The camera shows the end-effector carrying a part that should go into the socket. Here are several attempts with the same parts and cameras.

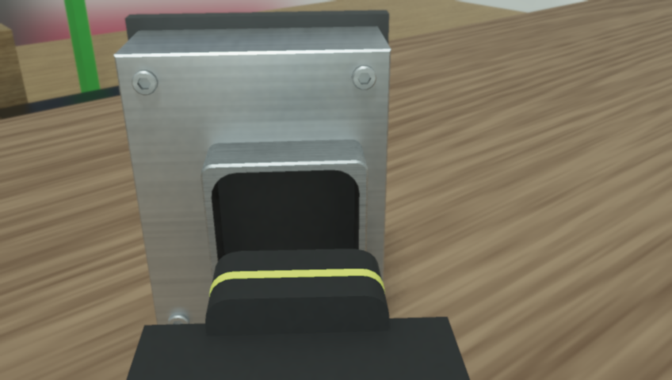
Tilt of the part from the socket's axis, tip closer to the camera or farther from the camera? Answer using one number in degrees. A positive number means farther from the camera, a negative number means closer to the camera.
0

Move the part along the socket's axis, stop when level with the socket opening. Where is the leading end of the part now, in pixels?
(296, 231)

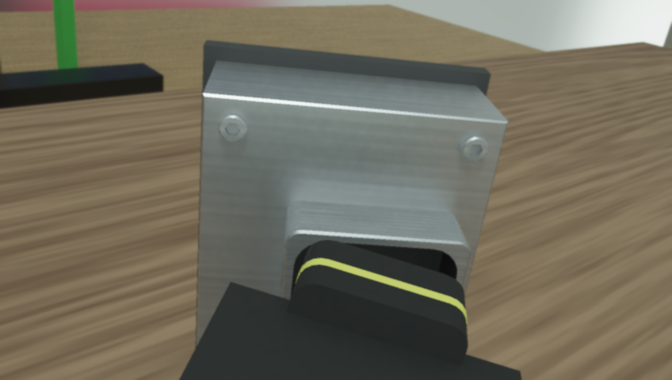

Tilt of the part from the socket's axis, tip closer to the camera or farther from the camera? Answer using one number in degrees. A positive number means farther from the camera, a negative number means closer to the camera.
3

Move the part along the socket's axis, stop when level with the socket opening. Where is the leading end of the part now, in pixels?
(363, 284)

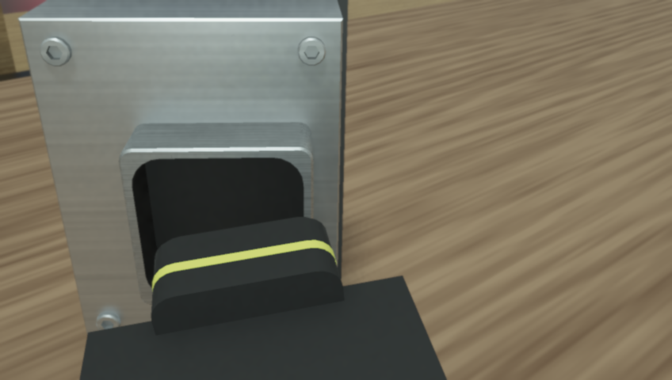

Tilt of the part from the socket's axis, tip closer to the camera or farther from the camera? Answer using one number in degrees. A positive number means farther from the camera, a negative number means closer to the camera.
-4

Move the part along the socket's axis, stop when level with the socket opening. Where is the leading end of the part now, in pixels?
(255, 235)

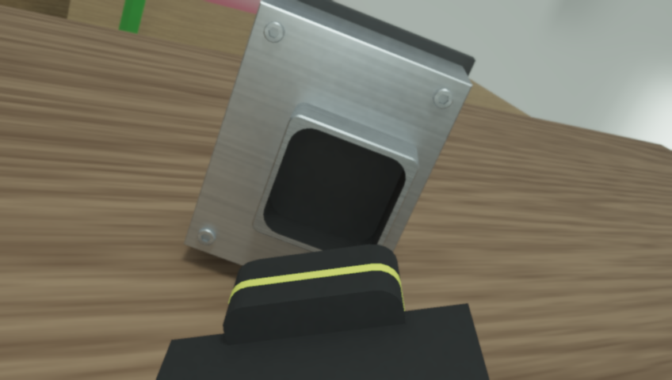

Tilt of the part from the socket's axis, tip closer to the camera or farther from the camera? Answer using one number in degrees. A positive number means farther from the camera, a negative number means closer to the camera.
-2

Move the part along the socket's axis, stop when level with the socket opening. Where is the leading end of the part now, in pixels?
(345, 192)

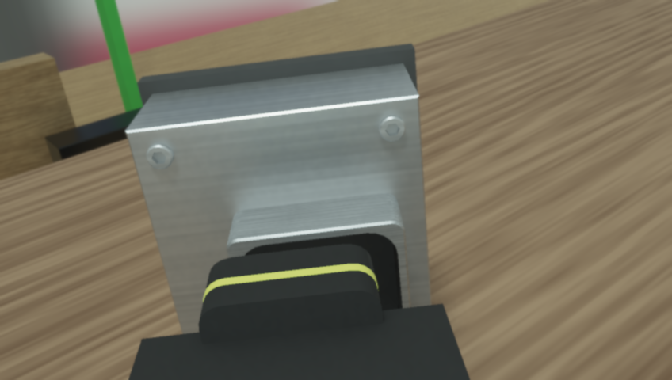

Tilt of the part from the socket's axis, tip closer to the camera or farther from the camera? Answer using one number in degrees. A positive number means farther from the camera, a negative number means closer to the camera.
0

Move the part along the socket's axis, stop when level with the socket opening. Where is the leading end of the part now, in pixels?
(299, 268)

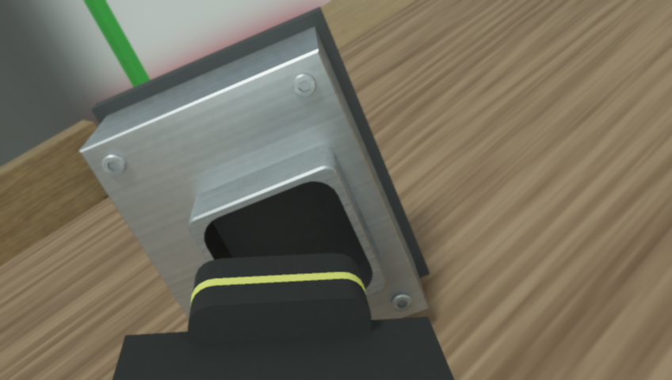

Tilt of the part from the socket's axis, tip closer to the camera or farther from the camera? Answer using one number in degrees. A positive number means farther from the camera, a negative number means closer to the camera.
1

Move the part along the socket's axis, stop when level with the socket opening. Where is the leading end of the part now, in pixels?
(281, 234)

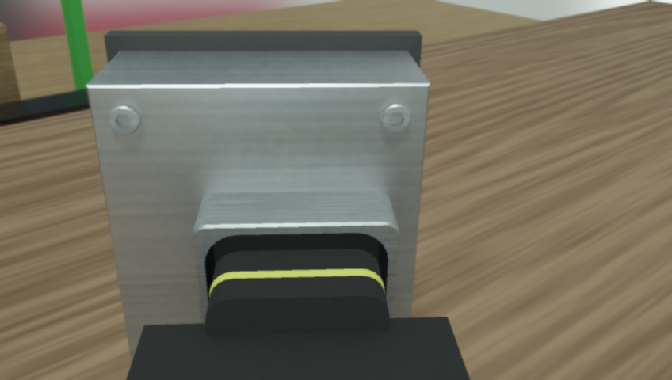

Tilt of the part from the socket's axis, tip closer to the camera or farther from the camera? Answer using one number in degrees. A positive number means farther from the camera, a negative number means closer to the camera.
0

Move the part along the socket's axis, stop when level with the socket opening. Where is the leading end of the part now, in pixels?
(298, 310)

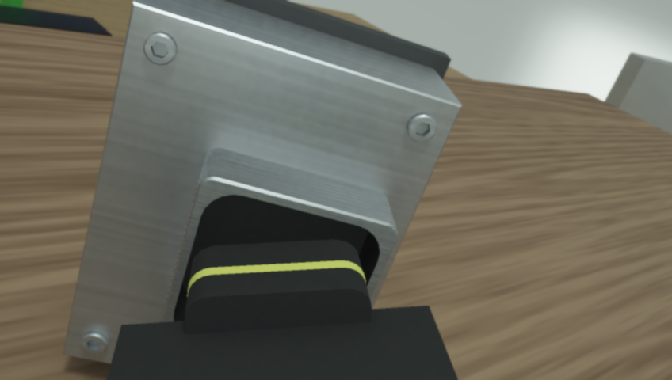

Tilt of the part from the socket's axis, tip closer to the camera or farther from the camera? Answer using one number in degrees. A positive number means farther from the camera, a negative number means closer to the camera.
-2

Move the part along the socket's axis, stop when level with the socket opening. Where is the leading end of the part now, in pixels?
(277, 298)
